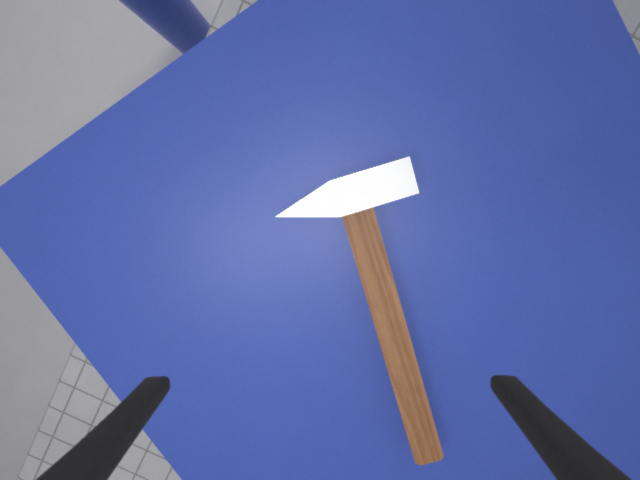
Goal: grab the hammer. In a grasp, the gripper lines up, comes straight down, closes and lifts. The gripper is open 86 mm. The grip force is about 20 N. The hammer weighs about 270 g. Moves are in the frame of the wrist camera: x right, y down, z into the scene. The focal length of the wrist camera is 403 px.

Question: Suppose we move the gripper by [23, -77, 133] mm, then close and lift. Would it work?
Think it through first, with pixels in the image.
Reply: Open fingertips: [291, 176] and [435, 174]
Their height above the table: 10 mm
Way in: clear.
The fingers overlap it by 11 mm from their tips.
They meet a corner or a slope.
That's too steep for friction to hold.
Answer: No

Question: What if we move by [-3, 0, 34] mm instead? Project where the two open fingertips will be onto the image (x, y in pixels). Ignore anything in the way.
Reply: [197, 349] and [441, 348]

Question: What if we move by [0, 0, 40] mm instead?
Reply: [210, 344] and [443, 343]
